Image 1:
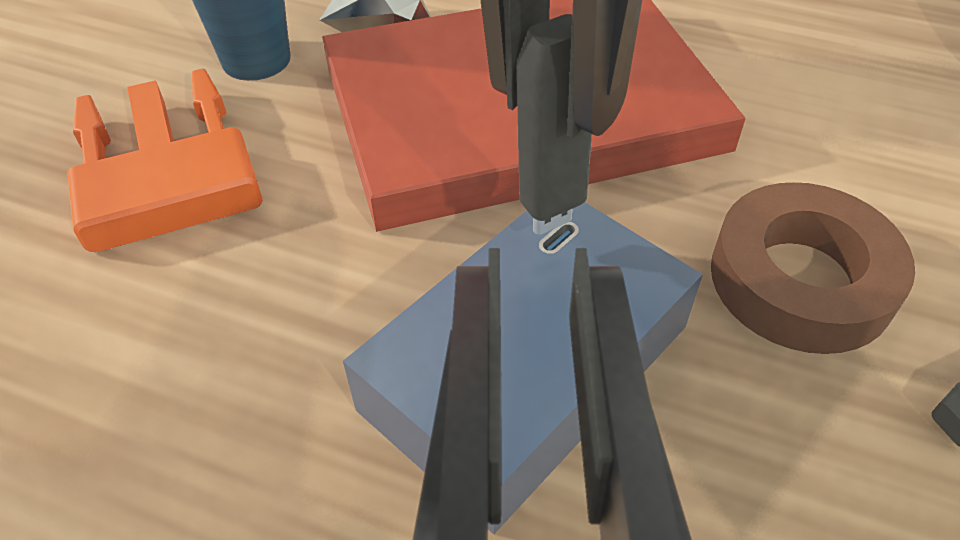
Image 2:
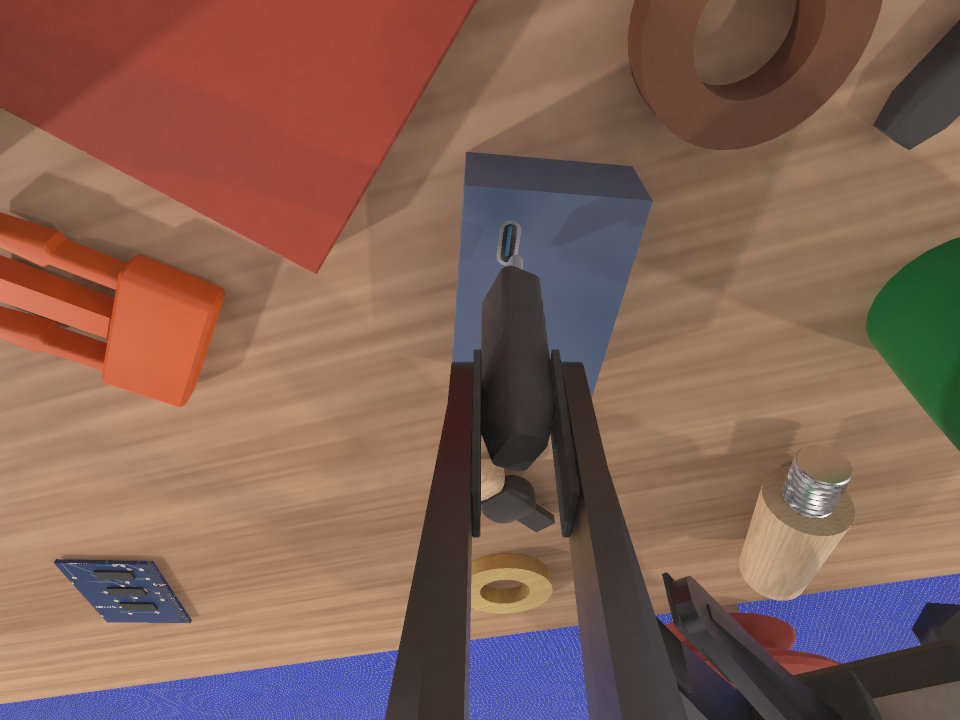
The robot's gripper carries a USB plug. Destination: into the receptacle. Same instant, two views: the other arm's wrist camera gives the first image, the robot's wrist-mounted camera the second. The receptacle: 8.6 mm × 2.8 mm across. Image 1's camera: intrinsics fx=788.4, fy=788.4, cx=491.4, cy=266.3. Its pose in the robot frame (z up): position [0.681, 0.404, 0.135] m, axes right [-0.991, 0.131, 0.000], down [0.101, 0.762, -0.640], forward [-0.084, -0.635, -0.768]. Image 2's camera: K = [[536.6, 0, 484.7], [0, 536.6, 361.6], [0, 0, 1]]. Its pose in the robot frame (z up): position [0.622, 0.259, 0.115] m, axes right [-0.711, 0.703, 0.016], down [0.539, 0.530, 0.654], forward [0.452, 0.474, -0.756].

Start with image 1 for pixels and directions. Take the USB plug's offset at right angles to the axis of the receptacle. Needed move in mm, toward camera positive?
-2.3 mm
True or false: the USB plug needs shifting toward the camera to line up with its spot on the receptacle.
False
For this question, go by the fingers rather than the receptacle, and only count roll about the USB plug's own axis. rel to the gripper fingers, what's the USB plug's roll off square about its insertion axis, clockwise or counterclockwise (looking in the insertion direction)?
clockwise
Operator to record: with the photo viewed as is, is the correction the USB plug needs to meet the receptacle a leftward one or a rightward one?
Rightward
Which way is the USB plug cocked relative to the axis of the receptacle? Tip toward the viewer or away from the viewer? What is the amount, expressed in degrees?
away, 2.0°
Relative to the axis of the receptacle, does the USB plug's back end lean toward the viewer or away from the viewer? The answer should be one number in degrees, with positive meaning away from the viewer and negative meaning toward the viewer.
-2.0
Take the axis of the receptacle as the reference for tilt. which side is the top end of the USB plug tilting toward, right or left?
left
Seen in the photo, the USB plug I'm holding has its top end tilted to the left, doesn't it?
Yes
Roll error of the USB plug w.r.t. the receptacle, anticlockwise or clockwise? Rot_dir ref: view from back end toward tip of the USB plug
clockwise
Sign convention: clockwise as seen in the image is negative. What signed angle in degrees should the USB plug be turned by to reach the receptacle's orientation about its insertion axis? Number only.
19.6
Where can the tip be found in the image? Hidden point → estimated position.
(552, 224)
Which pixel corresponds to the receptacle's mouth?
(558, 237)
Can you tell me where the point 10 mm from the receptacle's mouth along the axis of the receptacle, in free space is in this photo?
(562, 202)
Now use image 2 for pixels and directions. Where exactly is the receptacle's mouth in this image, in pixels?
(508, 243)
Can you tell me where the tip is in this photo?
(509, 270)
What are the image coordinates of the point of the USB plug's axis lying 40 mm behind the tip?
(518, 430)
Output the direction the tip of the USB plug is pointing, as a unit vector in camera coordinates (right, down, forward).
[0.00, -0.69, 0.72]
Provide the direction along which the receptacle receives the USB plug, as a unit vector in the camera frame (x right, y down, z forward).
[-0.02, -0.65, 0.76]
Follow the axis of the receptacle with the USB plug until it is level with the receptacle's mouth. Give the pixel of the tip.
(507, 255)
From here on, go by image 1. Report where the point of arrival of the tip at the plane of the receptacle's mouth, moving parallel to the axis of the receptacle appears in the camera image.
(550, 245)
